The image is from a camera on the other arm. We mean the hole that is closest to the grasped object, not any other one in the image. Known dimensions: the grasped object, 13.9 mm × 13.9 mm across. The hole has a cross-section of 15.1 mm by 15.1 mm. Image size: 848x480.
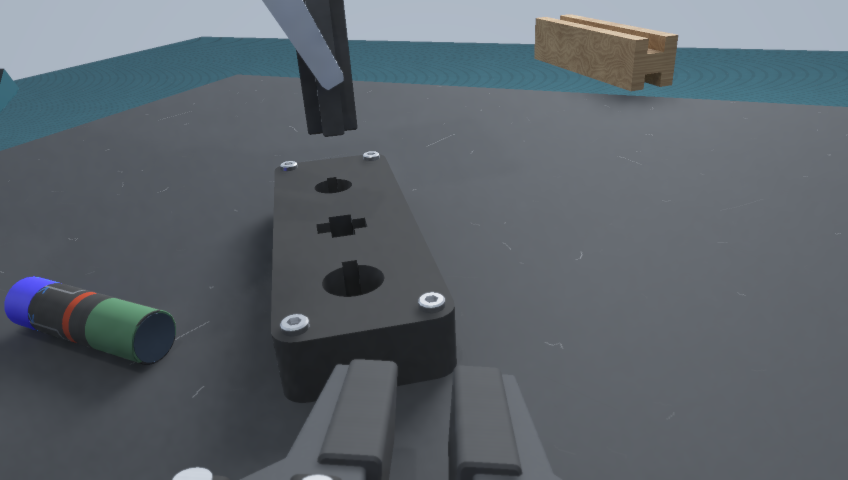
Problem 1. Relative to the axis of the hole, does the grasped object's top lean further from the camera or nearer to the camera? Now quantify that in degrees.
1° further
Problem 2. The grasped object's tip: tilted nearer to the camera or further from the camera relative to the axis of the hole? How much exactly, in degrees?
1° nearer
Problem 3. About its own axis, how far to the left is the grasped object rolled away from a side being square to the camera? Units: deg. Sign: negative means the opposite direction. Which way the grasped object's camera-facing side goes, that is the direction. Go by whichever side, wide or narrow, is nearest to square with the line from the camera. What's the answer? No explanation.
-2
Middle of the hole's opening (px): [341, 225]
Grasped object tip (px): [332, 130]
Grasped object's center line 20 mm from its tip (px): [323, 58]
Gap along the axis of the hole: 29.6 mm
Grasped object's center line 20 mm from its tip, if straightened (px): [323, 58]
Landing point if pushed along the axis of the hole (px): [344, 223]
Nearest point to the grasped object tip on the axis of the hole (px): [329, 131]
